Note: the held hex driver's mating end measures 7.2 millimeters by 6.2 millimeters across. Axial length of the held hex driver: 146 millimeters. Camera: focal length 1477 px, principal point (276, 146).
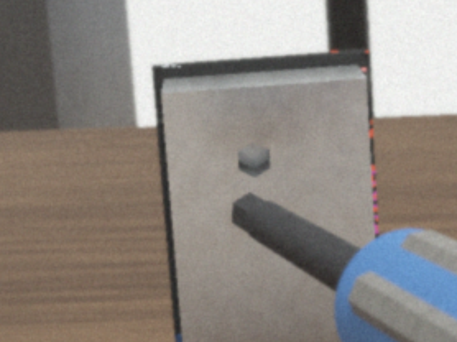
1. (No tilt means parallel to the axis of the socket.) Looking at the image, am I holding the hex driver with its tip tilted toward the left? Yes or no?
Yes

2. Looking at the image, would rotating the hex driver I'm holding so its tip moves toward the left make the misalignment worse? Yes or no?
Yes

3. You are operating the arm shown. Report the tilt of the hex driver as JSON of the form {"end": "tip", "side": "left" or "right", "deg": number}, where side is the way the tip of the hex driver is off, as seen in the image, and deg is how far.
{"end": "tip", "side": "left", "deg": 14}

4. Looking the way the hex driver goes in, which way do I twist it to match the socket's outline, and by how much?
Counterclockwise, 5°

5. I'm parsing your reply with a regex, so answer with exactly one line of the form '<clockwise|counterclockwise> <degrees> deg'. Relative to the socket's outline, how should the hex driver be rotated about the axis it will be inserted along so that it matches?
counterclockwise 5 deg

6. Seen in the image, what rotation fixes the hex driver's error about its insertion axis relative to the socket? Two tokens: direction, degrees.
anticlockwise 5

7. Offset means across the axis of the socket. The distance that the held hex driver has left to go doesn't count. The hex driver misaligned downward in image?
Yes

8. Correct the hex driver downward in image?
No

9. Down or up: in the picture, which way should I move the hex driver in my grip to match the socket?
up

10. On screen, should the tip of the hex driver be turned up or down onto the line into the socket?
up

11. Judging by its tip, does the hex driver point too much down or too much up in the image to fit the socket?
down

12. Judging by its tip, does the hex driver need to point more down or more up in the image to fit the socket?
up

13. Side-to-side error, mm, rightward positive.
-2.1 mm
